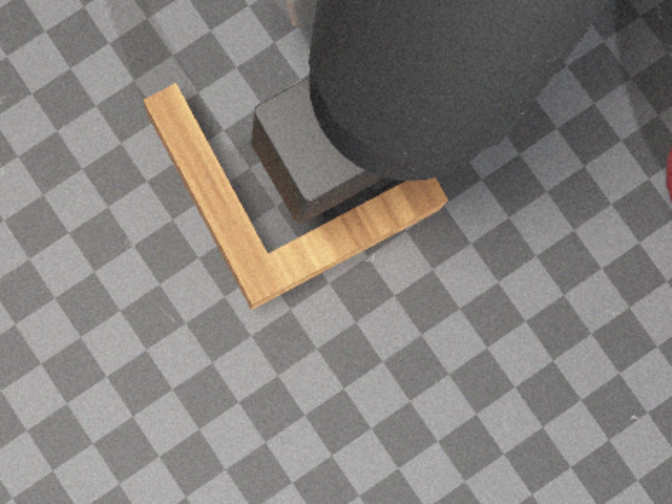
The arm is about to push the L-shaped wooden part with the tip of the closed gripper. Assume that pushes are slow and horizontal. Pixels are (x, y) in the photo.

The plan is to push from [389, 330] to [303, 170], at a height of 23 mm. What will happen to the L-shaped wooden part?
It slides, and turns counterclockwise by about 20° (seen from above).
